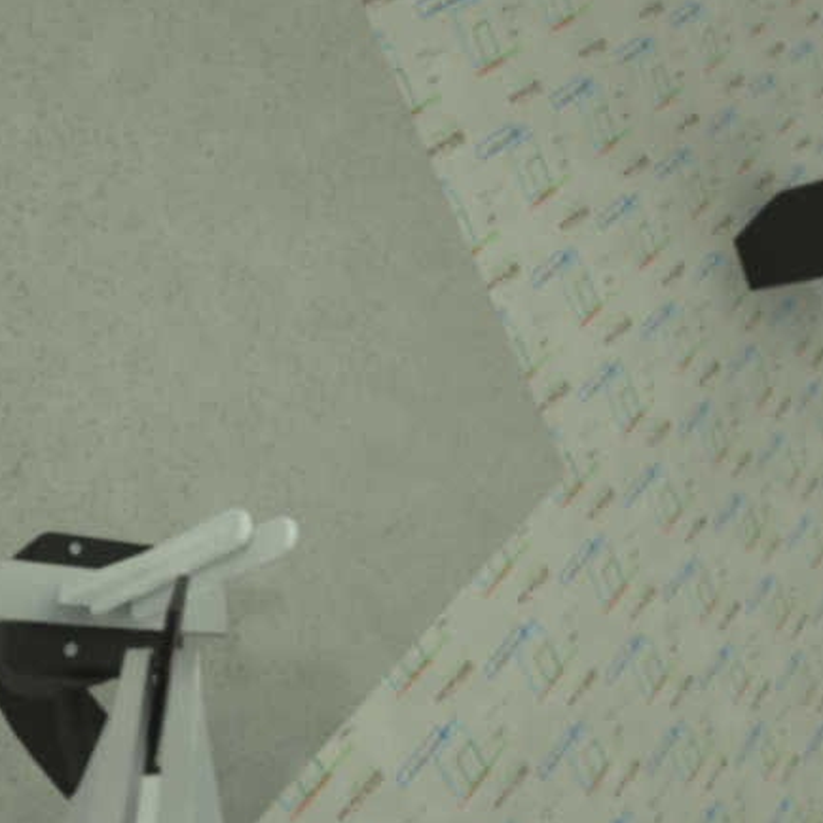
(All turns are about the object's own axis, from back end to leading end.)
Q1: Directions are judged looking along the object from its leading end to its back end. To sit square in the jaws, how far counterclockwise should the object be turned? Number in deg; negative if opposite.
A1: -9.2
